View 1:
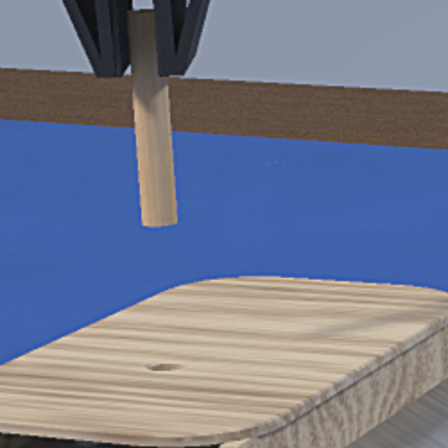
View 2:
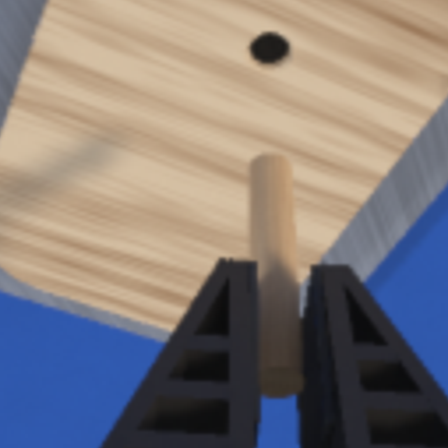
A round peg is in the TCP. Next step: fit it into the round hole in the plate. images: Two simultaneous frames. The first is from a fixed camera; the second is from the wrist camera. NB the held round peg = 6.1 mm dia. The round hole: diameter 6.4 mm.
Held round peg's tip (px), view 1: [159, 223]
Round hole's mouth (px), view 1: [166, 365]
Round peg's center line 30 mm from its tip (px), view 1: [147, 53]
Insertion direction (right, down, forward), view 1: [0.03, 0.97, 0.23]
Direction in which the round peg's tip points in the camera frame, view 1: [0.04, 0.98, 0.22]
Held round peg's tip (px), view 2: [269, 170]
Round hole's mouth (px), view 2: [269, 52]
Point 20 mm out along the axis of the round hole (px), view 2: [271, 131]
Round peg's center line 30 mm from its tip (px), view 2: [276, 333]
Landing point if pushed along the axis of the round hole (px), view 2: [267, 66]
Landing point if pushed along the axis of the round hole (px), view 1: [168, 361]
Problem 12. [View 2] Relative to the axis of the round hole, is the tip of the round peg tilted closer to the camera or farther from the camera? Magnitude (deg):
Closer, 1°
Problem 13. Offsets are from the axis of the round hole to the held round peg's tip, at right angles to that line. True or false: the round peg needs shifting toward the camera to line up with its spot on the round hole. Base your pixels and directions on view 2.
True
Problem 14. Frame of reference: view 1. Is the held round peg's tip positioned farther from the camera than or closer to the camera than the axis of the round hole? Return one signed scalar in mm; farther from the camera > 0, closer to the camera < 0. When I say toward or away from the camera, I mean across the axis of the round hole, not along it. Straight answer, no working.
+2.4
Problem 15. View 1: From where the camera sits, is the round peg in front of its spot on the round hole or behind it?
behind
